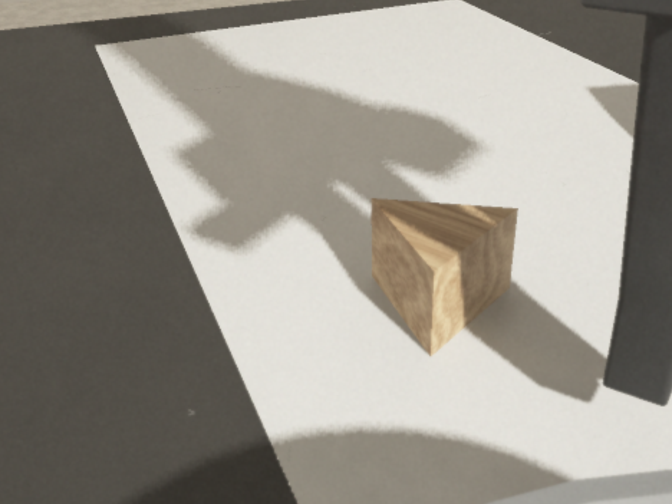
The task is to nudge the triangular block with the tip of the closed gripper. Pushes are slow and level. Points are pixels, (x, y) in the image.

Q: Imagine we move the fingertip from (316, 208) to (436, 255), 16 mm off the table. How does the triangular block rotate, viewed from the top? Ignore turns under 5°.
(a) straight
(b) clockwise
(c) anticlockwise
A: a
